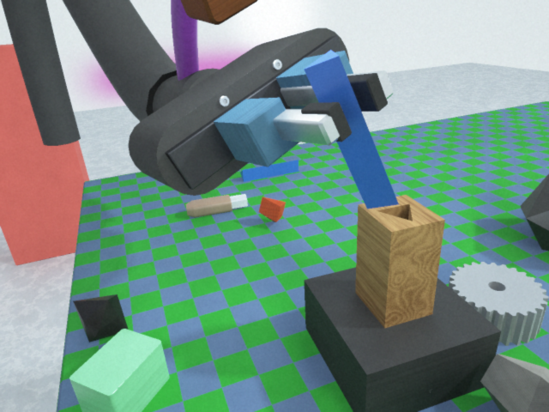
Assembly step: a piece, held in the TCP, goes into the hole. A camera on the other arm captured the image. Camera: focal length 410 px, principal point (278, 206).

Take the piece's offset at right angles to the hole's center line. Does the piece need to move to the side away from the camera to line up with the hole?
Yes
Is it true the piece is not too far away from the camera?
Yes
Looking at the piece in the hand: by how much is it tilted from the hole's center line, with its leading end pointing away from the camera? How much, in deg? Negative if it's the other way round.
11
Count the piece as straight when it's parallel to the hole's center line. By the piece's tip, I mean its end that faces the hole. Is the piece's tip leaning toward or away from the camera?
It's leaning away from the camera.
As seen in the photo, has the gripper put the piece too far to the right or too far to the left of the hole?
It has put it too far to the left.
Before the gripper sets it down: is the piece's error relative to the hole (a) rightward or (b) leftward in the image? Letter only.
b
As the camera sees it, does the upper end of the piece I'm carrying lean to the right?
No
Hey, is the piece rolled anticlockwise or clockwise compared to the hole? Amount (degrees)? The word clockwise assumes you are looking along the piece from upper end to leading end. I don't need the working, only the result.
anticlockwise, 16 deg
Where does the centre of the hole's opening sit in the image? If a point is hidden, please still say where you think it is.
(399, 211)
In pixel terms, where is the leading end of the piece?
(384, 200)
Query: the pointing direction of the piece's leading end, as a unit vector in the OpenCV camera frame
[0.45, 0.77, 0.46]
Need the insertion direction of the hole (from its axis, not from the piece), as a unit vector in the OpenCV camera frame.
[0.06, 0.90, 0.43]
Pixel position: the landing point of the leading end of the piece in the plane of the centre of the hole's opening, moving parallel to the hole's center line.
(383, 215)
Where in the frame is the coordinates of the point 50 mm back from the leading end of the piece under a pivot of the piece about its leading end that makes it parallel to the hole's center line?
(392, 78)
